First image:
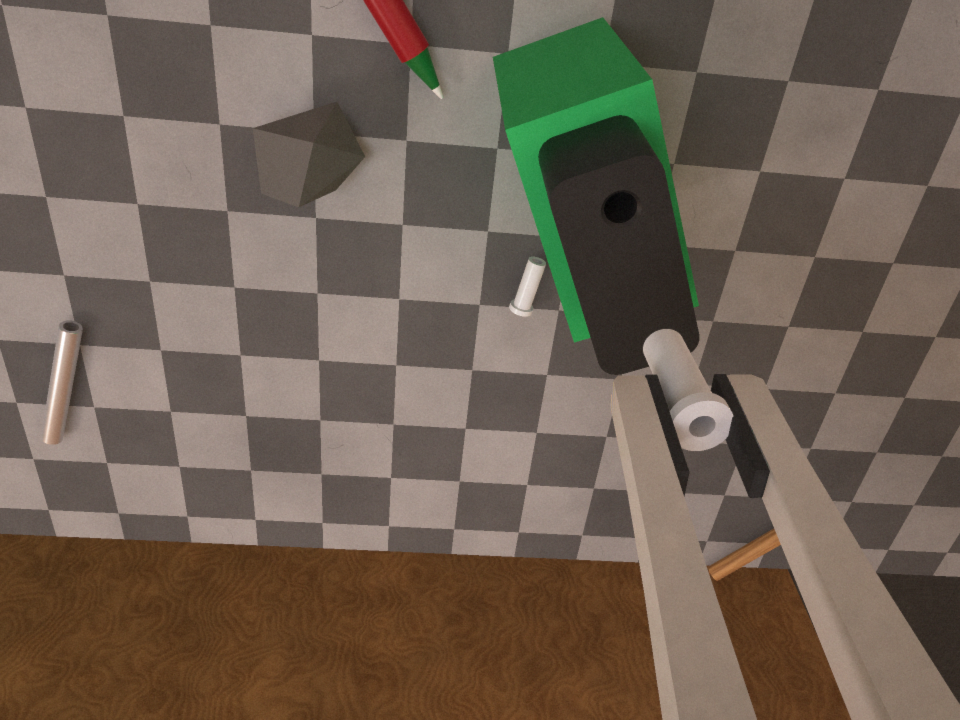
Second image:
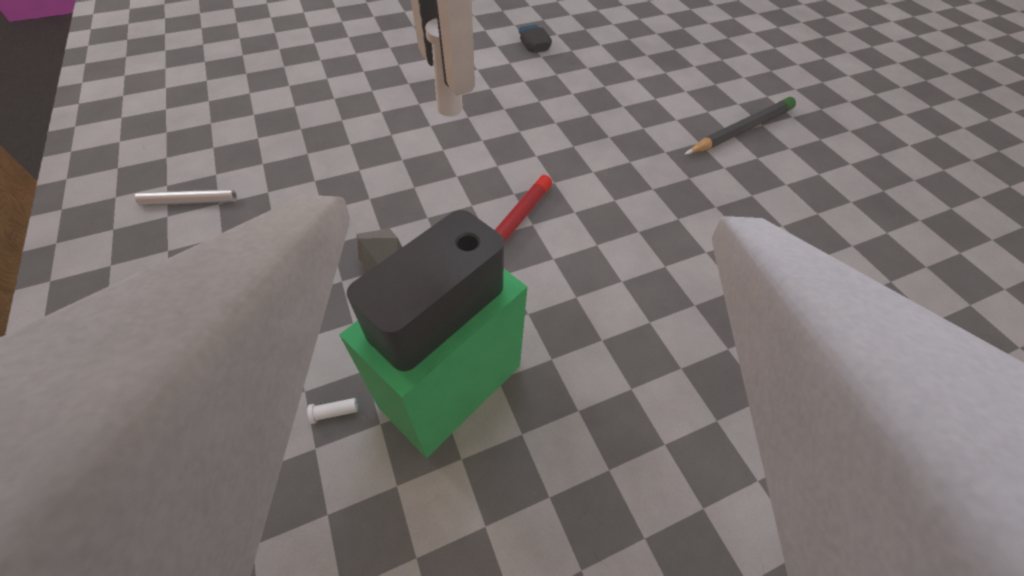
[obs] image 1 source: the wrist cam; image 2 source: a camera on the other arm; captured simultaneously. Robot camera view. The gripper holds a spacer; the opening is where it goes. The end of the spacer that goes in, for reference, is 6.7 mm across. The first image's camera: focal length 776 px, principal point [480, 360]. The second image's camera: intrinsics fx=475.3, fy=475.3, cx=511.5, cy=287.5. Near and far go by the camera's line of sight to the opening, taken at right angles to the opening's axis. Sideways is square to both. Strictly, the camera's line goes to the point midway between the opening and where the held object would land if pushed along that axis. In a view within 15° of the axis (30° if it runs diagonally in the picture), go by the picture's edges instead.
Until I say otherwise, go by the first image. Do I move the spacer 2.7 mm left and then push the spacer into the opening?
Not yet. That move goes the wrong way. Swing the spacer's rear end 2 deg left, pivoting on its tip. Shift the spacer 2.7 mm right. Then guide it straight in.
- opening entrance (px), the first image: [621, 209]
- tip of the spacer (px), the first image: [663, 346]
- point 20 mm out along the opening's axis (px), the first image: [639, 250]
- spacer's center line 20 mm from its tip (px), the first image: [699, 421]
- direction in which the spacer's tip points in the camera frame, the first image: [-0.06, -0.55, 0.83]
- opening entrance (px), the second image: [467, 241]
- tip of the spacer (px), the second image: [449, 108]
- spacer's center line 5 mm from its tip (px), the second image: [448, 91]
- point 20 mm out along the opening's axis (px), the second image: [464, 200]
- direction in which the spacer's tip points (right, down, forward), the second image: [-0.06, 0.56, 0.82]
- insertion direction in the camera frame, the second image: [-0.03, 0.58, 0.81]
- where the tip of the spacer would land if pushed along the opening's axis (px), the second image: [461, 238]
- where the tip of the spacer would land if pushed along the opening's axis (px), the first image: [610, 215]
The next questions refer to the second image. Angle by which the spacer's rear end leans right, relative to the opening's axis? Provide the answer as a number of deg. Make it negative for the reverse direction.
2
